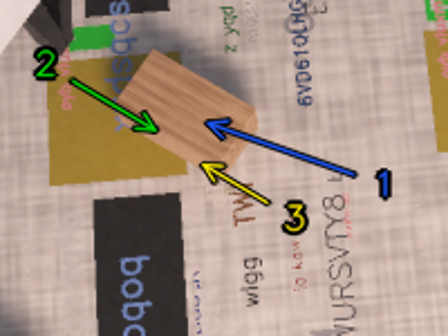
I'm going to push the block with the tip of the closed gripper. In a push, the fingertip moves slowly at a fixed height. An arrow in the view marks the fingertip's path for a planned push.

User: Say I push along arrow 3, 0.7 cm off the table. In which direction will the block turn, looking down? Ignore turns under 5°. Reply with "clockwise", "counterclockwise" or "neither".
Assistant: clockwise
